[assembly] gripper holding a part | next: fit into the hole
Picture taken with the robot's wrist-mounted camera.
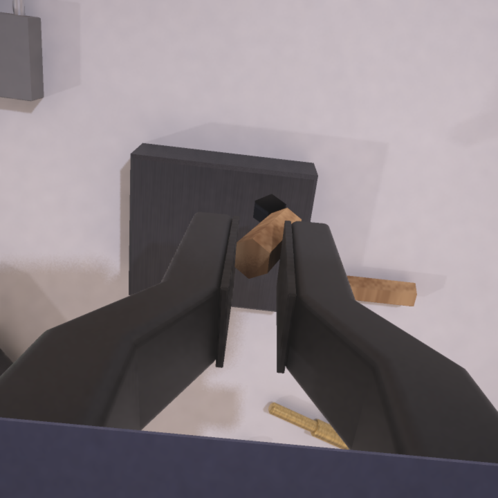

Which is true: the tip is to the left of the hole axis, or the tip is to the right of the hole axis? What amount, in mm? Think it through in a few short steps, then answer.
Tip at (285, 225), hole at (269, 210)
Gap along the axis ≈ 23.1 mm
Pushed straight in, it lands at (282, 198)
Its miss has a component of 13.9 px to the right
Scale that way ≈ 3.19 px/mm
Offset = 13.9 / 3.19 = 4.4 mm
Final answer: right, 4.4 mm
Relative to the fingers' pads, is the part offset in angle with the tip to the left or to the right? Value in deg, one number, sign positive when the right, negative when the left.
+19
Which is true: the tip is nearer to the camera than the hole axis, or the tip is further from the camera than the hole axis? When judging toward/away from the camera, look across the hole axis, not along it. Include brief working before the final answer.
Tip at (285, 225), hole at (269, 210)
Gap along the axis ≈ 23.1 mm
Pushed straight in, it lands at (282, 198)
Its miss has a component of 11.9 px nearer to the camera
Scale that way ≈ 3.03 px/mm
Offset = 11.9 / 3.03 = 3.9 mm
Final answer: nearer
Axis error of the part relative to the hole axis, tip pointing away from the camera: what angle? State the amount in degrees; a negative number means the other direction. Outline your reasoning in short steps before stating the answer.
Tip at (285, 225)
20 mm back along its center line: (260, 249)
If it were straight, that would be at (288, 256)
The difference has a component of 5.8 px nearer to the camera
At about 3.93 px/mm, that's 5.8 / 3.93 = 1.5 mm
Its back end leans asin(1.5 / 20) = 4° that way, so its tip points further from the camera
Final answer: +4
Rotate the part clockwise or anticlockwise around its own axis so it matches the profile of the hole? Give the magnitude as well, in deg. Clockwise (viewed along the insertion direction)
clockwise, 1 degree
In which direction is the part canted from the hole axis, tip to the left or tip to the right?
right
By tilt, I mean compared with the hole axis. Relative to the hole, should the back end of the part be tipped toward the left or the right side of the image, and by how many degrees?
Toward the right side, 19 degrees
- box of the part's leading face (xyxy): [269, 208, 301, 241]
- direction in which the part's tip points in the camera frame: [0.36, -0.32, 0.88]
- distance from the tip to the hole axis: 5.9 mm
